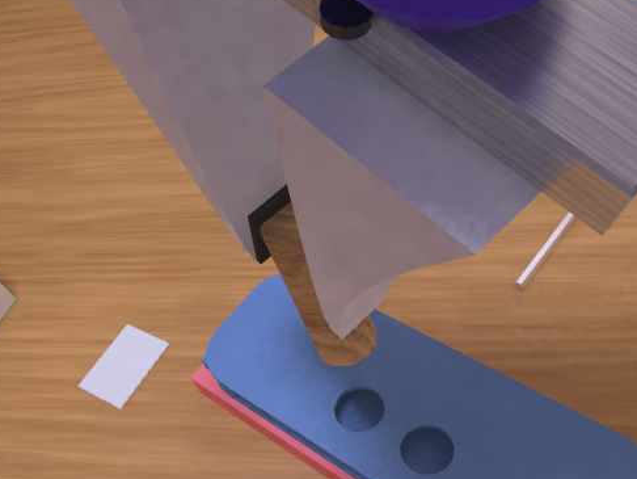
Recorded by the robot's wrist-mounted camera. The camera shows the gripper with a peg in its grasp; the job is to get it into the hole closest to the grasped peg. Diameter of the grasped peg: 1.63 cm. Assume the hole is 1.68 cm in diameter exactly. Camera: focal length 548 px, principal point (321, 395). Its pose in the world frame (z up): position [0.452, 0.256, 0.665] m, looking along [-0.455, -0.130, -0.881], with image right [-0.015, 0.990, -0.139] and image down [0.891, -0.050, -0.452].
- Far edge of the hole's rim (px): (355, 387)
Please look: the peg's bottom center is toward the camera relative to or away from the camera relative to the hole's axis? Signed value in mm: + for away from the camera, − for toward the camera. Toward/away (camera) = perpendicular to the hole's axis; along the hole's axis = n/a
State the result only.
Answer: 0.0
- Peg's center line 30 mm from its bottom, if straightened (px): (334, 270)
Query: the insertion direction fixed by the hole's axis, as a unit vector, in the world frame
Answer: [0.00, 0.00, -1.00]
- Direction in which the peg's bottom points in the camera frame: [0.32, 0.62, 0.72]
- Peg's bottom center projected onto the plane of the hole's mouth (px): (359, 408)
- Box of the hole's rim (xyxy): [334, 386, 384, 431]
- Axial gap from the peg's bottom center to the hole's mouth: 40.6 mm
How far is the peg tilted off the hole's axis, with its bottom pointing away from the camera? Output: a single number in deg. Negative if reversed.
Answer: -14
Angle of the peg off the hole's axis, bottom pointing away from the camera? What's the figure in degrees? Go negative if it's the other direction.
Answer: -14
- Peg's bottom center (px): (347, 343)
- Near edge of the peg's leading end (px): (350, 365)
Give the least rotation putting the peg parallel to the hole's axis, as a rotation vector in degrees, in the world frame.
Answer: [-11, 13, 0]
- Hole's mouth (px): (359, 408)
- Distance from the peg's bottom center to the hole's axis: 0.0 mm
